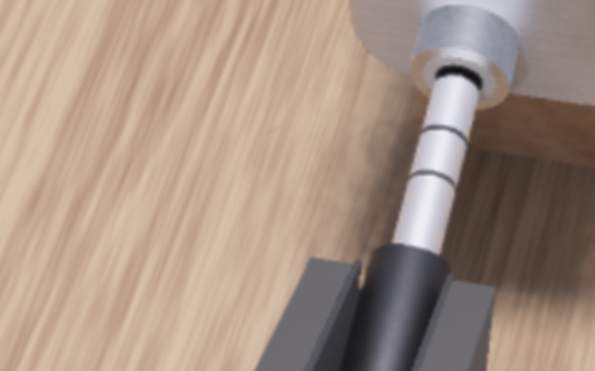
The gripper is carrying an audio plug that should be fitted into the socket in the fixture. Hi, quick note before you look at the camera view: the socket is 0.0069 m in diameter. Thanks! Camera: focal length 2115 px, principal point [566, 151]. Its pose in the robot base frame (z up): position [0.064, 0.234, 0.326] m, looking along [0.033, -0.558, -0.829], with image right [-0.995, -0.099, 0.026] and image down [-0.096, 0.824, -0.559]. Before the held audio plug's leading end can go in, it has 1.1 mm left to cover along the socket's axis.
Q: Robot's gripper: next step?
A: It's lined up and straight, so guide it straight in.
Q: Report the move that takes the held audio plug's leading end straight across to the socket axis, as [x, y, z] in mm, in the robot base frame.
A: [0.0, 0.0, 0.0]
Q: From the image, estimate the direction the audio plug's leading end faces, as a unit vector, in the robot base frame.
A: [-0.07, -1.00, -0.01]
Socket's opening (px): [459, 79]
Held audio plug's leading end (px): [457, 85]
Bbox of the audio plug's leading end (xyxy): [442, 75, 473, 95]
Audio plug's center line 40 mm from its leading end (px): [394, 332]
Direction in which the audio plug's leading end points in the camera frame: [0.17, -0.81, 0.56]
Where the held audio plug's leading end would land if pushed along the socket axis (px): [459, 79]
